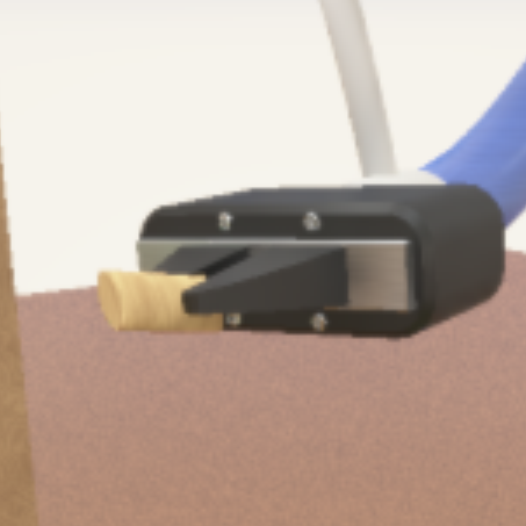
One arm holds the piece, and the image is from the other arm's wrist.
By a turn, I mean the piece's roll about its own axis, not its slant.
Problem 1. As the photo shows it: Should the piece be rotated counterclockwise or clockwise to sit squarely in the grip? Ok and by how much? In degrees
21 degrees clockwise
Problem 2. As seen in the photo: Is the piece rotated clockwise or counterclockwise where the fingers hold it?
counterclockwise
